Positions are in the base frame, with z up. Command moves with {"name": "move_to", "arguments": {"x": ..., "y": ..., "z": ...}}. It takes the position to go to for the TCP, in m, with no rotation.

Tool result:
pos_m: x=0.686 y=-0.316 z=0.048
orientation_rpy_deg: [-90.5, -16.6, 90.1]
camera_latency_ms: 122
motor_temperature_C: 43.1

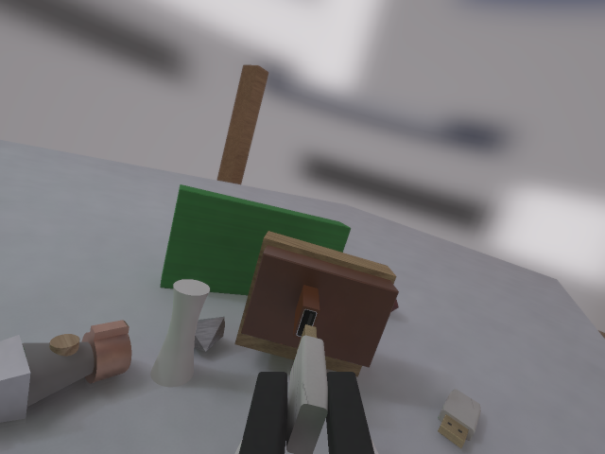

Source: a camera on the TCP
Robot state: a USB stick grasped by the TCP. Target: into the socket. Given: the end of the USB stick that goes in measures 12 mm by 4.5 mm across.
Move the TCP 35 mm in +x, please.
{"name": "move_to", "arguments": {"x": 0.721, "y": -0.316, "z": 0.048}}
